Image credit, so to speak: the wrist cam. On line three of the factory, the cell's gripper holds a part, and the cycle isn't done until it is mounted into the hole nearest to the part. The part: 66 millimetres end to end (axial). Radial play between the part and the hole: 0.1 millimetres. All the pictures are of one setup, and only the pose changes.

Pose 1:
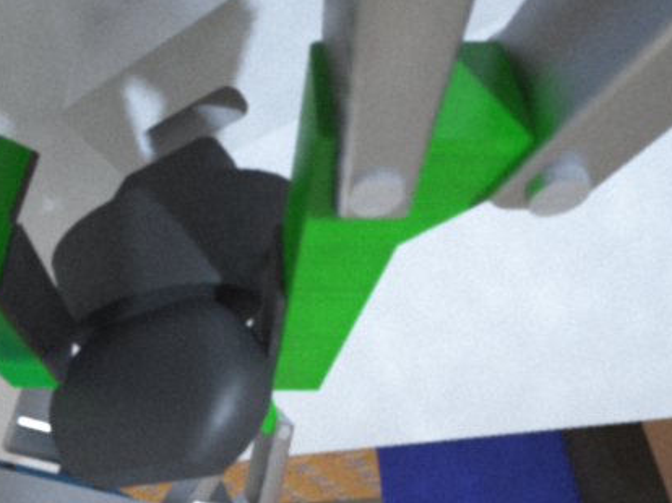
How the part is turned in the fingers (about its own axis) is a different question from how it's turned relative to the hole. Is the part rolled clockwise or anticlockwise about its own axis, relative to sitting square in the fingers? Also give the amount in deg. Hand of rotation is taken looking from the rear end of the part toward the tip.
Anticlockwise, 32°
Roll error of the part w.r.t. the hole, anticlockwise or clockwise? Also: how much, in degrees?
0°
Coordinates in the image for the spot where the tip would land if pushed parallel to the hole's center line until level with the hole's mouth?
[178, 110]

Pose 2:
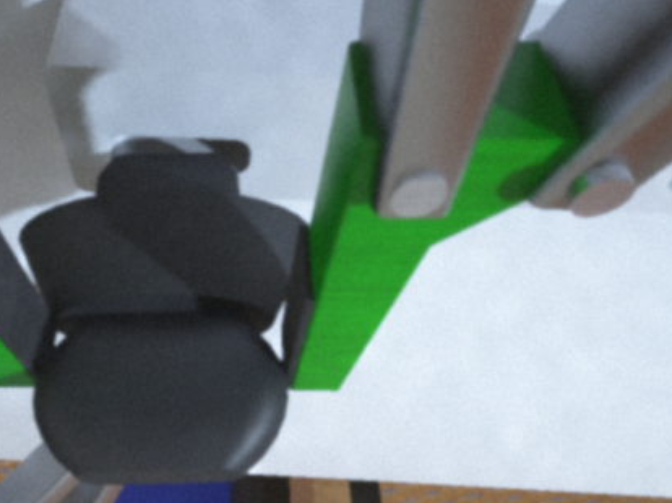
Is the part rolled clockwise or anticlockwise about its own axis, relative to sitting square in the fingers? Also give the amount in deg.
0°
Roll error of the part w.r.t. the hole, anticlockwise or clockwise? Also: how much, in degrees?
Anticlockwise, 3°
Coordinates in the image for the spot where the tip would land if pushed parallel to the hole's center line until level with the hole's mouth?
[169, 160]

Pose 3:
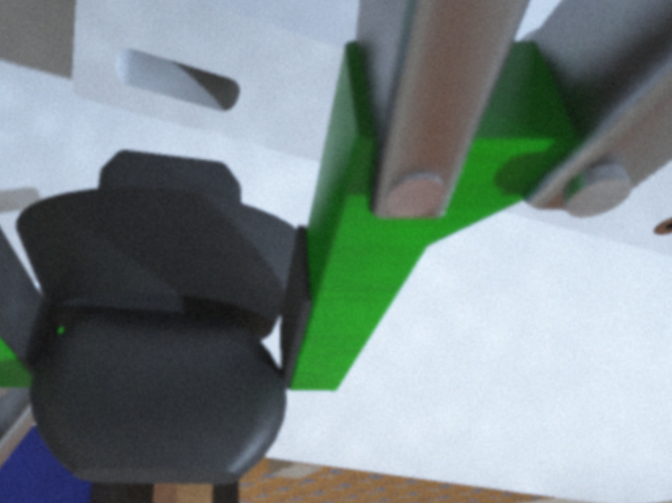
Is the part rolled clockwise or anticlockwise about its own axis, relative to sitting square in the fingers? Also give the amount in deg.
Clockwise, 11°
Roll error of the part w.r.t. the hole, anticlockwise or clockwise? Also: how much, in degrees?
Anticlockwise, 8°
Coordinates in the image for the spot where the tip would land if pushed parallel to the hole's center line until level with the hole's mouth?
[179, 82]

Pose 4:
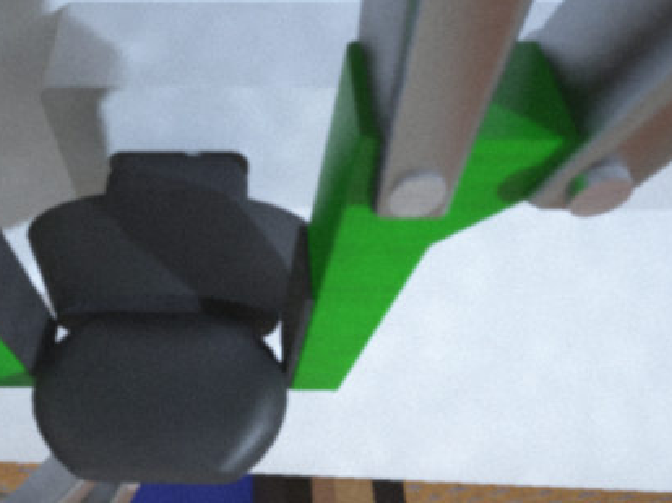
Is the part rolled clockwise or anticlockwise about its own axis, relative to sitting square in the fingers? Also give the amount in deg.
0°
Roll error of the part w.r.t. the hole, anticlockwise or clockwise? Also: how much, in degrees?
0°
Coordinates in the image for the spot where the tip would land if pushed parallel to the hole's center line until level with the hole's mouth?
[179, 168]

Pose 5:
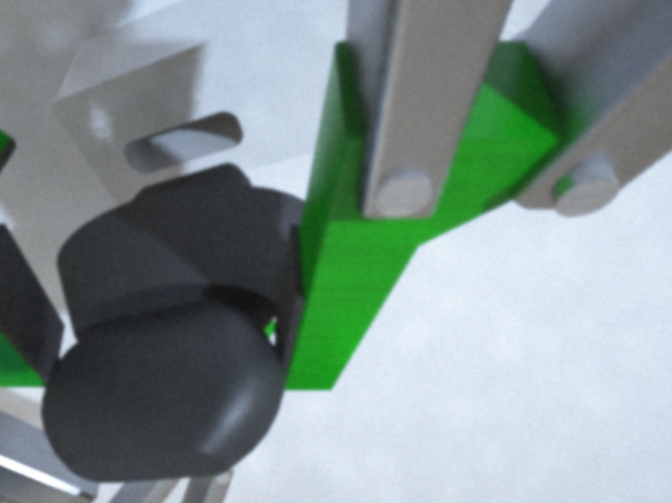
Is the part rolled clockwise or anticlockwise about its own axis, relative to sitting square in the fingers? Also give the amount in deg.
Anticlockwise, 21°
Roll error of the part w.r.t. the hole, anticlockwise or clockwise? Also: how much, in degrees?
0°
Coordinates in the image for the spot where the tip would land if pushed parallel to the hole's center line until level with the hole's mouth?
[196, 151]

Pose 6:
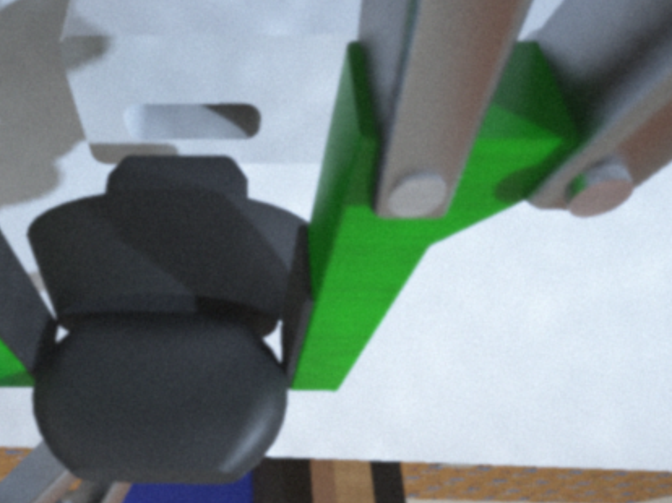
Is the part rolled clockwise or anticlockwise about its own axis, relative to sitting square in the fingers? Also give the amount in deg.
0°
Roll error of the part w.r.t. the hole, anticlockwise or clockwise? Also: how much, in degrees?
0°
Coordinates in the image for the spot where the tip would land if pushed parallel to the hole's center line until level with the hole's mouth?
[181, 132]

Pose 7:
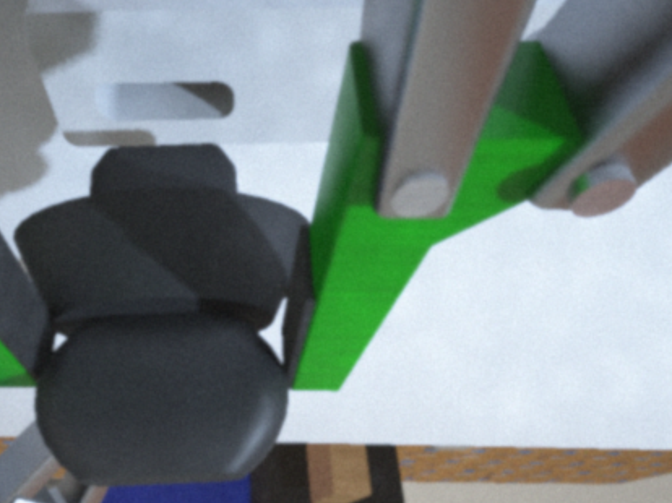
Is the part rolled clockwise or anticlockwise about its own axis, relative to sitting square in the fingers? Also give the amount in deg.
0°
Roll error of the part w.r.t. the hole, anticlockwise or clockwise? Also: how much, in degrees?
0°
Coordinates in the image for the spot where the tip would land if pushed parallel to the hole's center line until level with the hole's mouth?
[166, 112]
